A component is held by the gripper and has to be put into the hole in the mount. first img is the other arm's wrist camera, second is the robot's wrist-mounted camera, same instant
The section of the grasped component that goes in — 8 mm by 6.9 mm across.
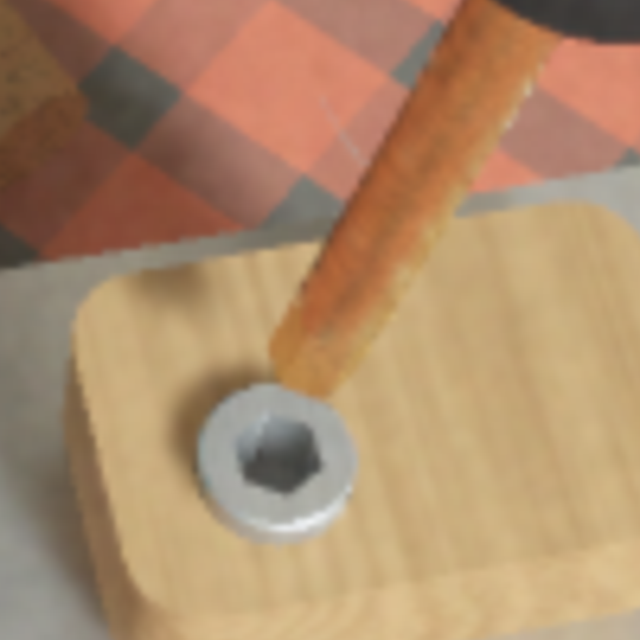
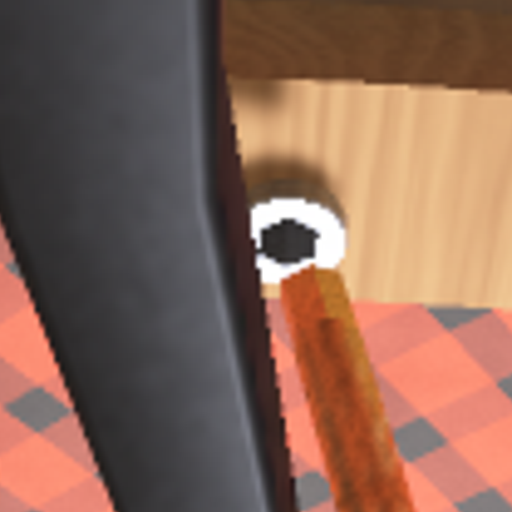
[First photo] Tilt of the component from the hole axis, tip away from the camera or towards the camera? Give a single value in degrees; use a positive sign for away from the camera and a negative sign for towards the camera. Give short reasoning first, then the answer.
Tip at x=307, y=364
50 mm back along its center line: x=492, y=51
If it were straight, that would be at x=384, y=64
The difference has a component of 44.1 px away from the camera
At about 11.01 px/mm, that's 44.1 / 11.01 = 4.0 mm
Its rear end leans asin(4.0 / 50) = 5° that way, so its tip points towards the camera
Final answer: -5
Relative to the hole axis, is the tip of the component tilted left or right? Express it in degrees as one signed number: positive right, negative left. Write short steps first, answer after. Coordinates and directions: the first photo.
Tip at x=307, y=364
50 mm back along its center line: x=492, y=51
If it were straight, that would be at x=384, y=64
The difference has a component of 102.4 px right
At about 13.21 px/mm, that's 102.4 / 13.21 = 7.8 mm
Its rear end leans asin(7.8 / 50) = 9° that way, so its tip points left
Final answer: -9
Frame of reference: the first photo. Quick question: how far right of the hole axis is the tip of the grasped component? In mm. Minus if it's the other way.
0.6
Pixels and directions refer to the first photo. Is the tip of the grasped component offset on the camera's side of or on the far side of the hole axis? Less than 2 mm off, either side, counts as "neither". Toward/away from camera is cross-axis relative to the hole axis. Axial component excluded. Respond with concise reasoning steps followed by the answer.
The first photo: tip at x=307, y=364, hole at x=277, y=453
The second photo: tip at x=309, y=285, hole at x=287, y=242
Let g be the gap along the axis, d the offset away from the first photo's camera, and s the offset to the right in the first photo
s ≈ 0.6 mm
In the first photo it looks 8.2 mm out along the axis: 0.44 g + 0.9 d = 8.2
In the second photo it looks 5.1 mm out along the axis: 0.65 g - 0.65 d + 0.39 s = 5.1
Solving: g = 11.1 mm, d = 3.7 mm
Final answer: Far side
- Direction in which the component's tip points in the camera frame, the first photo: [-0.24, 0.57, 0.78]
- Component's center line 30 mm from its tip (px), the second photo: x=365, y=472
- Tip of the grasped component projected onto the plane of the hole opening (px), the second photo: x=307, y=225
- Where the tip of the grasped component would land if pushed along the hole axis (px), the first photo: x=293, y=419
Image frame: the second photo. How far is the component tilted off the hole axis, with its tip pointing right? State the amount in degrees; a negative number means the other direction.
-10
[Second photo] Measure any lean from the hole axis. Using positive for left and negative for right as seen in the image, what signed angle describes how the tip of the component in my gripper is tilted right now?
10°
